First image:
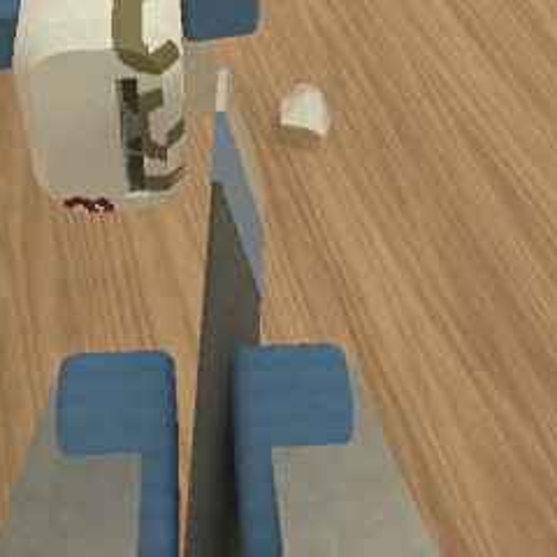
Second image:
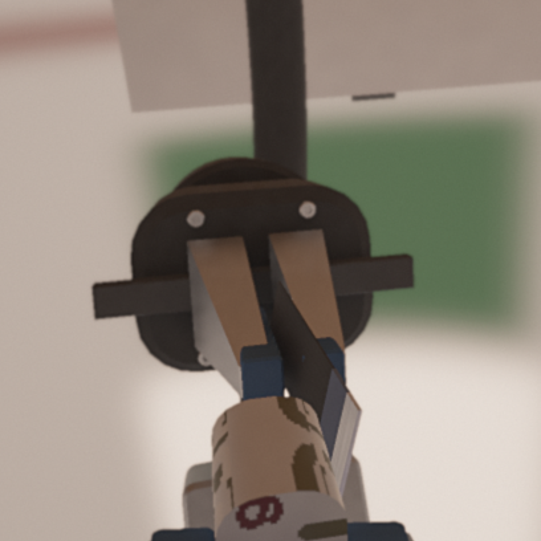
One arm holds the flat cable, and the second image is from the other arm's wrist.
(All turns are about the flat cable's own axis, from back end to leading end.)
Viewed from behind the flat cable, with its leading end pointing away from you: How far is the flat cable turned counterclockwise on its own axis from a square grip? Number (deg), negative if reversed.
12
